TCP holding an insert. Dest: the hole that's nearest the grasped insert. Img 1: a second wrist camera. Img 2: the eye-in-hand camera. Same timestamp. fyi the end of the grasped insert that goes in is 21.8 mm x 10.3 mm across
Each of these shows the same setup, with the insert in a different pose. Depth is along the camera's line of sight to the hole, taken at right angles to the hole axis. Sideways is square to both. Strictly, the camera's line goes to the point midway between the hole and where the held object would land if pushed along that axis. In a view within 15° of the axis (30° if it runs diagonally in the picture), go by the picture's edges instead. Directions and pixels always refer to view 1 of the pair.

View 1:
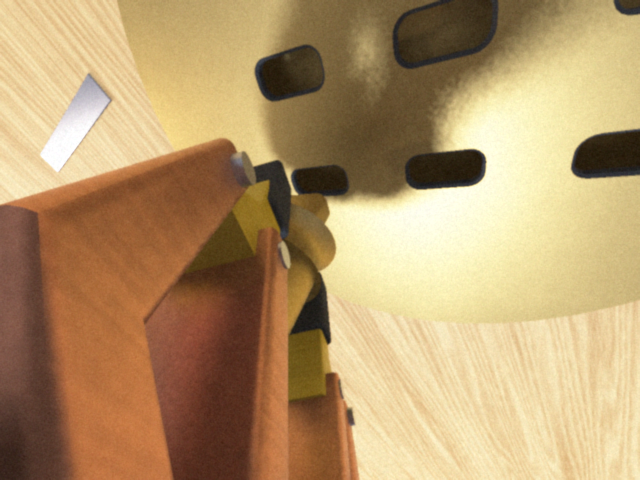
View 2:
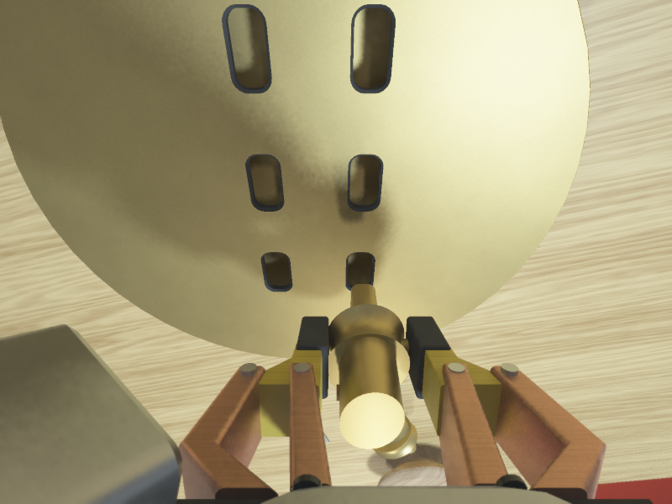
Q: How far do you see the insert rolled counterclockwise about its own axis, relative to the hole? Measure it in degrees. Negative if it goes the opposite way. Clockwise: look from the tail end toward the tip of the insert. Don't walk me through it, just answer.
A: 0
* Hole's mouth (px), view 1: (319, 182)
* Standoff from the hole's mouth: 18.6 mm

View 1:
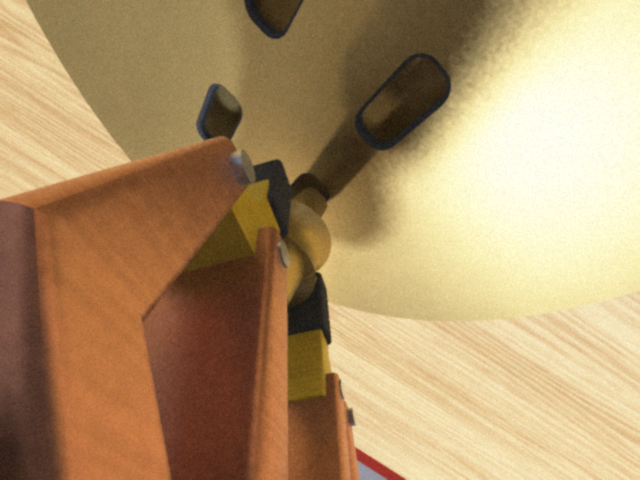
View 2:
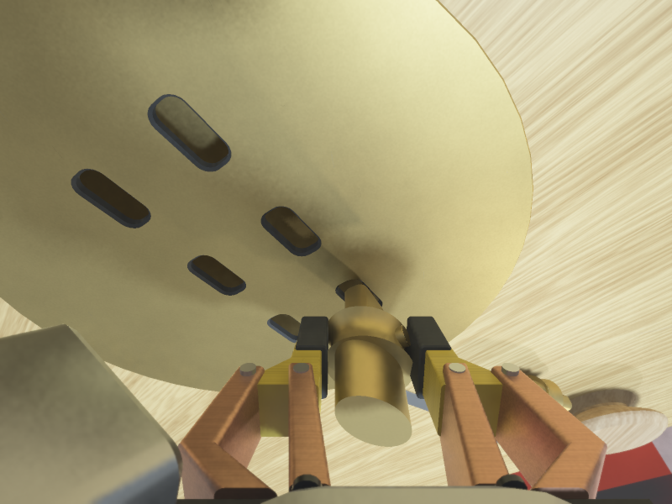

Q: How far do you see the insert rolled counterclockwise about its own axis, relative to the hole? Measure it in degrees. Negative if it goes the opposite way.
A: -4
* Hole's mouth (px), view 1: (302, 199)
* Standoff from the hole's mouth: 3.2 mm

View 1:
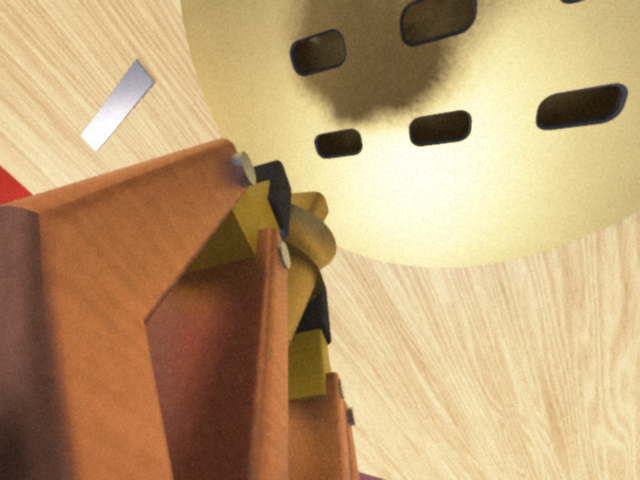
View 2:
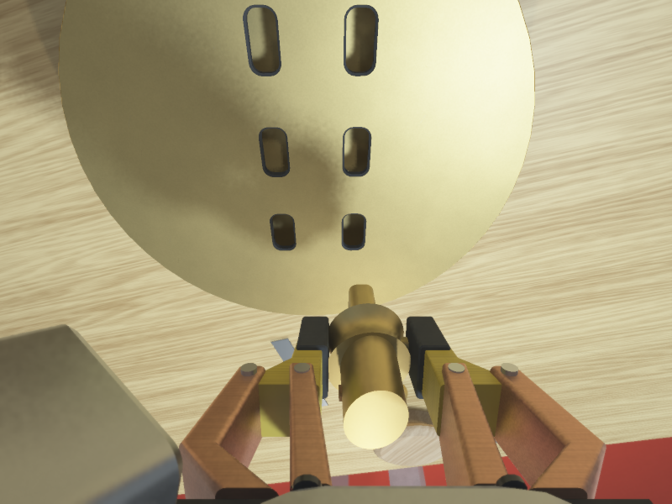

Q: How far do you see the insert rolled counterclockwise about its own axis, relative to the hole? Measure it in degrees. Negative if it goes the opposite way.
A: 0
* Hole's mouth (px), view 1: (337, 144)
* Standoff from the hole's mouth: 55.6 mm
